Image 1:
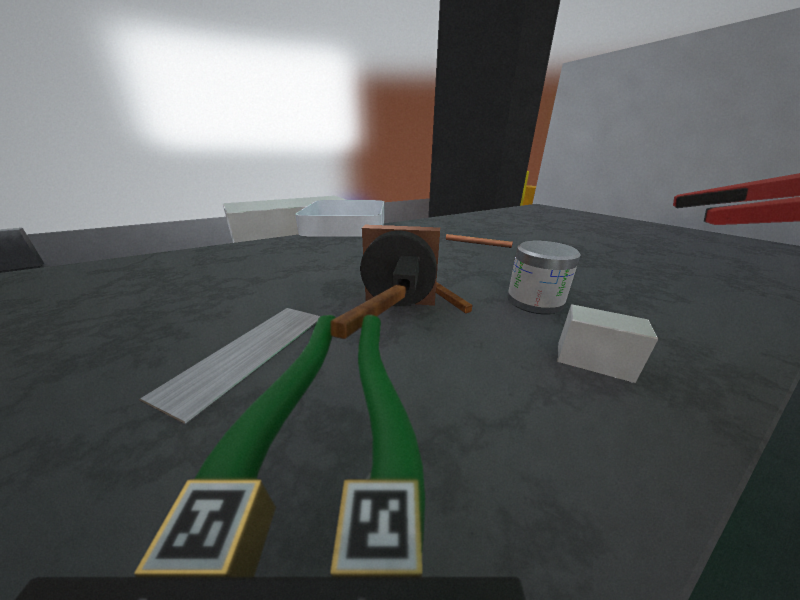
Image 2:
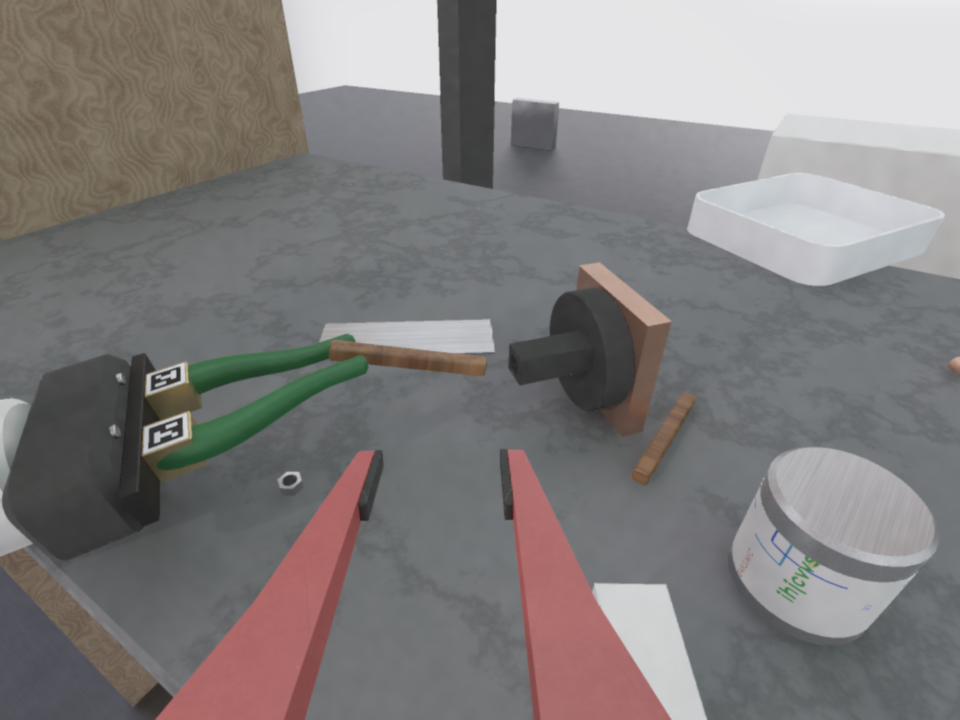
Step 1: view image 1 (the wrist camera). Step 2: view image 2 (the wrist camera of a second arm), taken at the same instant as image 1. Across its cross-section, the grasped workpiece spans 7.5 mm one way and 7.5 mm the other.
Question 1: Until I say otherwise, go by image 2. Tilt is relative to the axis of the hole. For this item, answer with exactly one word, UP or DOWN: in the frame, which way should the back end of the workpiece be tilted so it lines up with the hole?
DOWN

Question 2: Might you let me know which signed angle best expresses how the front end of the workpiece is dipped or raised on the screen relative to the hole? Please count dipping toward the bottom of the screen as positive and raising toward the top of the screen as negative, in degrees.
+17°

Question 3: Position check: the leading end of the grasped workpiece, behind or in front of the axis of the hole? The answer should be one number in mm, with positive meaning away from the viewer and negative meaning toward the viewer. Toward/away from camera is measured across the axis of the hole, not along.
-0.9

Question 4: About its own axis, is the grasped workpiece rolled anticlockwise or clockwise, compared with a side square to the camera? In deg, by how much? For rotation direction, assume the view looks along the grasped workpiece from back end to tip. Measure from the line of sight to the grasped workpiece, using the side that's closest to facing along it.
Can't tell exactly from this view: somewhere between 52° clockwise and 23° clockwise. I'd look again from closer, or from another side.

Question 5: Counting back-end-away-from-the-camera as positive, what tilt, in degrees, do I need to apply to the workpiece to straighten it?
-4 degrees

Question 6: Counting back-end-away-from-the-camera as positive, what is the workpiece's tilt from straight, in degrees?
4 degrees
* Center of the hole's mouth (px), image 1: (403, 284)
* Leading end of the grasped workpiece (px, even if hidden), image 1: (399, 291)
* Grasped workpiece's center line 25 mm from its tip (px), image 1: (383, 301)
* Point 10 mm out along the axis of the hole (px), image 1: (401, 291)
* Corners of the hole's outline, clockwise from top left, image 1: (397, 278), (409, 279), (409, 290), (397, 290)
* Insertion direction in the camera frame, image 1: [0.14, -0.46, 0.88]
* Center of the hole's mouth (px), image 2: (514, 364)
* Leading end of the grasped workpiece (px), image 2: (484, 366)
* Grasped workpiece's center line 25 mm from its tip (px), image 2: (431, 360)
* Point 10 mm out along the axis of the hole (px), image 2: (494, 368)
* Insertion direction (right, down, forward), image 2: [0.95, -0.18, 0.25]
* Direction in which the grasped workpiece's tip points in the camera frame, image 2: [0.98, 0.11, 0.16]
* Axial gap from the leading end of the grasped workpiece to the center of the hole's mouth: 14.6 mm
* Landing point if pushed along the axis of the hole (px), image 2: (514, 360)
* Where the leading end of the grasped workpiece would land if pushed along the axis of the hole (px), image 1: (402, 282)
